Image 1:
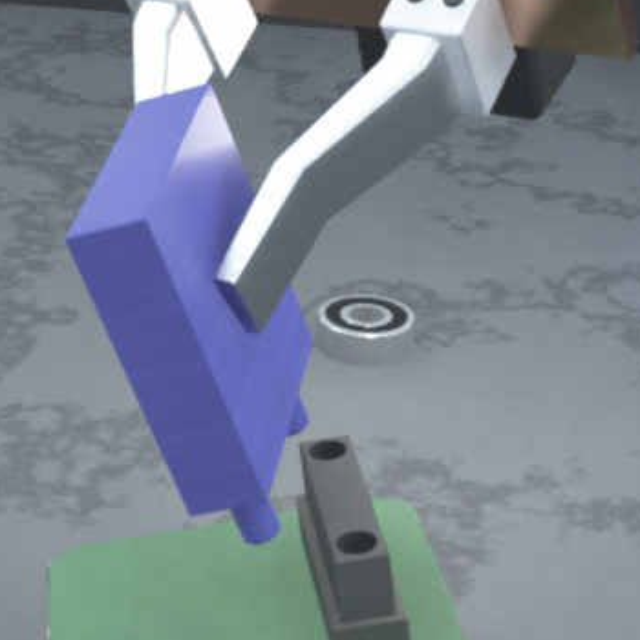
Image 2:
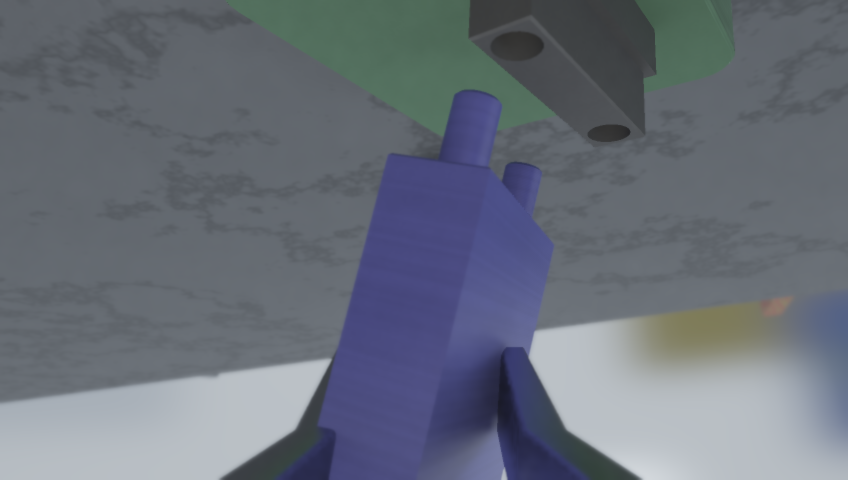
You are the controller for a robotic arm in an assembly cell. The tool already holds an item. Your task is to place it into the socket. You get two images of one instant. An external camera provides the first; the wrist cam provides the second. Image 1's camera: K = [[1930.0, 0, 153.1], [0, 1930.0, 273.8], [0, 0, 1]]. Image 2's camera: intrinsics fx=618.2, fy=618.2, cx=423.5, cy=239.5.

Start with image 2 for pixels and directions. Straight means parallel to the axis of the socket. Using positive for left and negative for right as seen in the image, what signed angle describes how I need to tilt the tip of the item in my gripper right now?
12°
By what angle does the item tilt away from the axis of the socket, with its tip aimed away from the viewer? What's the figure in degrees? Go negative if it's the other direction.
-6
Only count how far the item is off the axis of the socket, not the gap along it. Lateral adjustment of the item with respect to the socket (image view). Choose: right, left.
Right
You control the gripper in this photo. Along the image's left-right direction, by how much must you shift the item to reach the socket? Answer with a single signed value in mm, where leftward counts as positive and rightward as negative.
-11.2 mm
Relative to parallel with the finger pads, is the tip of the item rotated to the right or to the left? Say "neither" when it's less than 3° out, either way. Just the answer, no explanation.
right
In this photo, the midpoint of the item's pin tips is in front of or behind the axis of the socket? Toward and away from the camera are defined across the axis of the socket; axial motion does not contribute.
behind
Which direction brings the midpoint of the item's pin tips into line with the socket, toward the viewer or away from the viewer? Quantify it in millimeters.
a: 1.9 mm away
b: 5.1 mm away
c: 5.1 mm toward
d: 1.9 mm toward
c
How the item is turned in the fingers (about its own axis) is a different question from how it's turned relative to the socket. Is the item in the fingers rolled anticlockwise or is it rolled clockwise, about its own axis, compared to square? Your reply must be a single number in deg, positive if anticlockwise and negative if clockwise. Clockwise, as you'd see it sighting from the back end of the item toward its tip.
20
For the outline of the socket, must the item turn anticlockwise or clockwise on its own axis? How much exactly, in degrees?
anticlockwise, 18°
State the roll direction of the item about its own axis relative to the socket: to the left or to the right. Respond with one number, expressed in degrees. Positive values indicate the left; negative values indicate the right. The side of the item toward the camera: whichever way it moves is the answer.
-18
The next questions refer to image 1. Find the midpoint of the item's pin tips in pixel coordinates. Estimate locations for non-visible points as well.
[278, 478]
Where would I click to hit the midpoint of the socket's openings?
[341, 494]
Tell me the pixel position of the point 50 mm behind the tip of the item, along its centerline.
[190, 272]
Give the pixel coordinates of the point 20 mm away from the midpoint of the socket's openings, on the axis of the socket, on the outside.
[331, 409]
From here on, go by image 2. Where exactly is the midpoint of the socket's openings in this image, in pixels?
[568, 95]
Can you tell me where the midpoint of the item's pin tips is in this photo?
[504, 137]
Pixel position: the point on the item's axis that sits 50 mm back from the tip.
[440, 405]
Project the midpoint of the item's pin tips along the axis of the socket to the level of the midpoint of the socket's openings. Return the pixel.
[505, 110]
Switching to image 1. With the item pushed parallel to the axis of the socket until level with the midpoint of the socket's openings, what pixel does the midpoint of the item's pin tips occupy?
[281, 501]
